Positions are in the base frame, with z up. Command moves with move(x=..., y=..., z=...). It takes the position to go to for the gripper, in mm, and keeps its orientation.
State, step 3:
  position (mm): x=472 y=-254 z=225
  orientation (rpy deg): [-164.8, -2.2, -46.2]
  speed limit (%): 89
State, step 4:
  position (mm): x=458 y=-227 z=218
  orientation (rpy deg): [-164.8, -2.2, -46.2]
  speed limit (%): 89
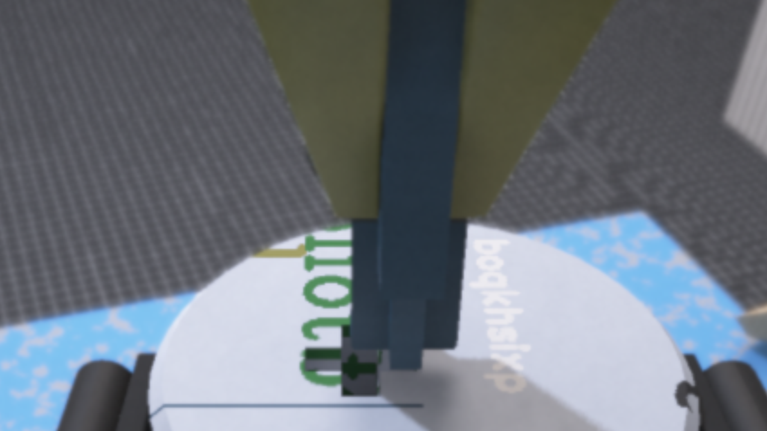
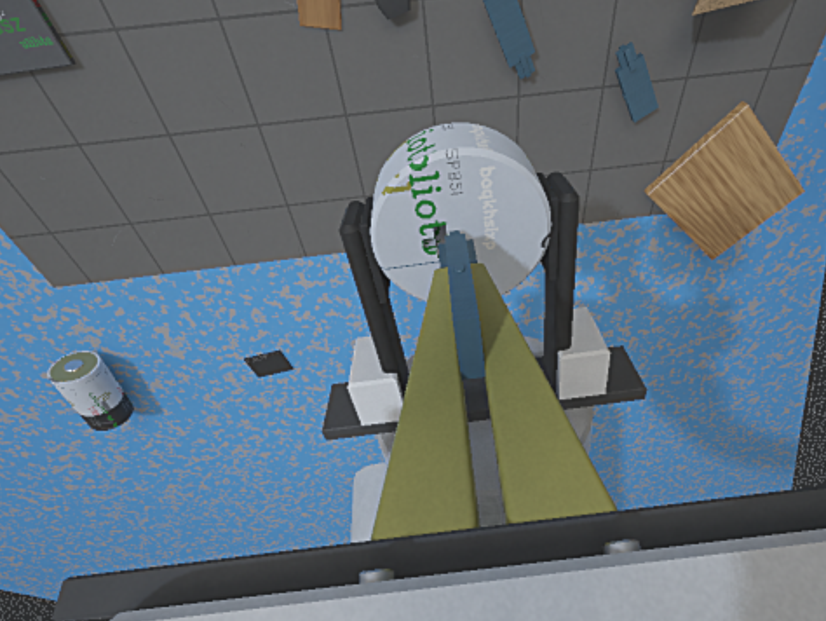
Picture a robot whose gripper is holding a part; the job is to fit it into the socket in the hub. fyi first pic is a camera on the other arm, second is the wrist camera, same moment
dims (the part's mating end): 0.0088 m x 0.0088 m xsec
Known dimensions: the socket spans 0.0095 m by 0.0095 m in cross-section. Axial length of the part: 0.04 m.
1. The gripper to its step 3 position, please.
move(x=472, y=-254, z=225)
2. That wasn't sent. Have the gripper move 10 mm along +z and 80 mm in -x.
move(x=378, y=-227, z=228)
